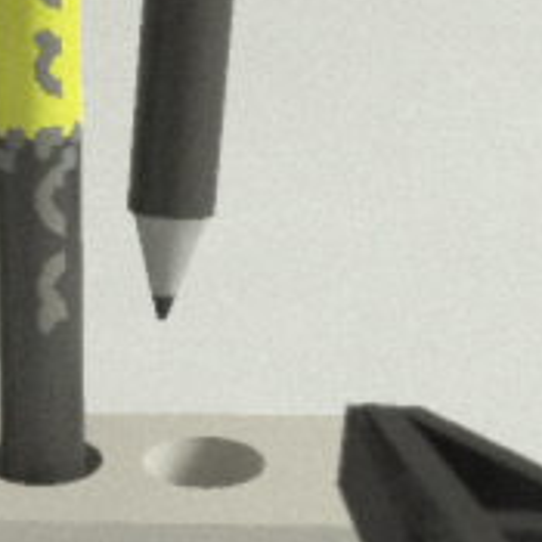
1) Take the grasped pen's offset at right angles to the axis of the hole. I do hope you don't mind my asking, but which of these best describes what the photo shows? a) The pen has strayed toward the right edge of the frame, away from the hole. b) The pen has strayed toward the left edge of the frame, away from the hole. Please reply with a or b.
b
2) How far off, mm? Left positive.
5.2 mm
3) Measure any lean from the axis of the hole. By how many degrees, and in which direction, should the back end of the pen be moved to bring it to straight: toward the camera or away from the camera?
8.5°, toward the camera
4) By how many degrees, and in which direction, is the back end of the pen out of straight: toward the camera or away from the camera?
8.5°, away from the camera
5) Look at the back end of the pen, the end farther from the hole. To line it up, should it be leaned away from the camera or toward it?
Toward it
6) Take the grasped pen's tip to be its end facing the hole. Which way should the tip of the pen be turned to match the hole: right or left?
Right
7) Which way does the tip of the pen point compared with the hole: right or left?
Left
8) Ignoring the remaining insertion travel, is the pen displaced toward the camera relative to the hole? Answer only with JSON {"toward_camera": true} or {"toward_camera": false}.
{"toward_camera": false}
